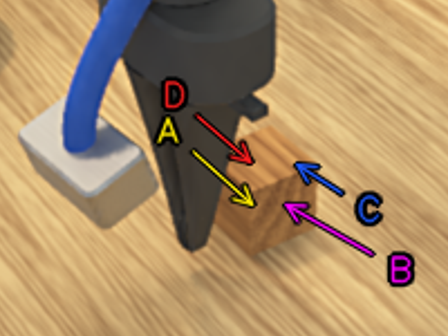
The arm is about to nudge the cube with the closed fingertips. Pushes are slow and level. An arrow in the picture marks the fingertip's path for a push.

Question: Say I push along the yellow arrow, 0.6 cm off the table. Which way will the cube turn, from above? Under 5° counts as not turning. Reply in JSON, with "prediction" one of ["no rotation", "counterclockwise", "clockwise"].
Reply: {"prediction": "no rotation"}
